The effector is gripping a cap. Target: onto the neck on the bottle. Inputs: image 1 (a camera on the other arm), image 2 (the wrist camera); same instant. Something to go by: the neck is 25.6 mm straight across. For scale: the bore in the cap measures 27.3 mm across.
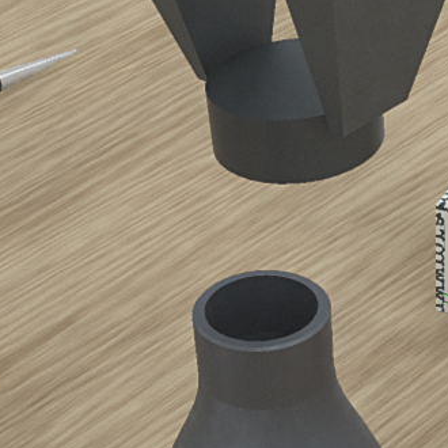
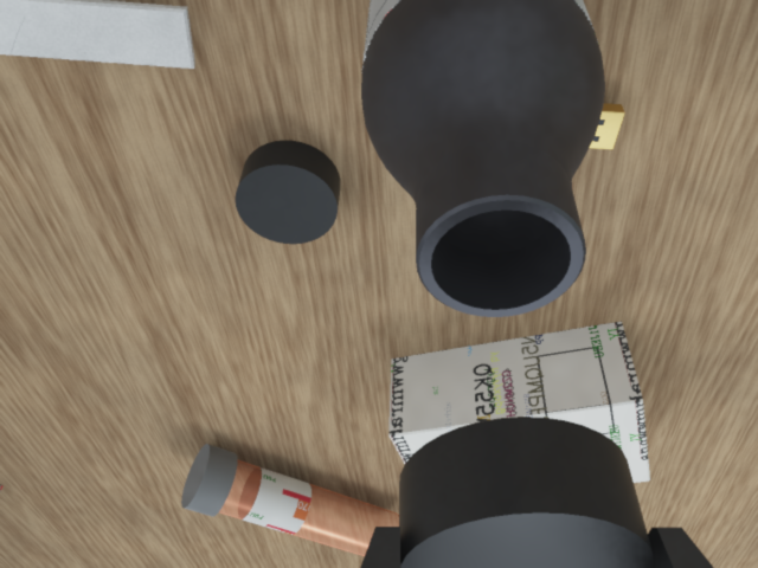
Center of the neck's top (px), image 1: (261, 307)
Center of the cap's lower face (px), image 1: (298, 140)
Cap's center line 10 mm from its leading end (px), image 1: (293, 90)
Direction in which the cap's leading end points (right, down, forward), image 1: [0.14, 0.80, 0.58]
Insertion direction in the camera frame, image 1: [0.10, 0.80, 0.59]
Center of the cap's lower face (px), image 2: (512, 480)
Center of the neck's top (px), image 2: (500, 263)
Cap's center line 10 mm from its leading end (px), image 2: (521, 553)
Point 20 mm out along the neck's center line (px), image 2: (512, 369)
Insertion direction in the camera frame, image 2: [0.03, -0.70, 0.71]
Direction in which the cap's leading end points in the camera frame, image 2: [0.01, -0.69, 0.72]
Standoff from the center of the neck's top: 29.4 mm
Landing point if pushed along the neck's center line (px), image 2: (495, 316)
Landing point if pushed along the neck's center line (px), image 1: (306, 277)
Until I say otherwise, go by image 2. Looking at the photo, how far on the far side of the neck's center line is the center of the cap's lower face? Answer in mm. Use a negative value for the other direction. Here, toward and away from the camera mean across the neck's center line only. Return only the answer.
12.1
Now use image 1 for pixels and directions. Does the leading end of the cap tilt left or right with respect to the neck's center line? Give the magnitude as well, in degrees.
2° right
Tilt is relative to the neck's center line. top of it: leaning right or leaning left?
left
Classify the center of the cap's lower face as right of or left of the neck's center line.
Right
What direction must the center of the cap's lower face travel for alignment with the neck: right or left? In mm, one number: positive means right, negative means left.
-8.7
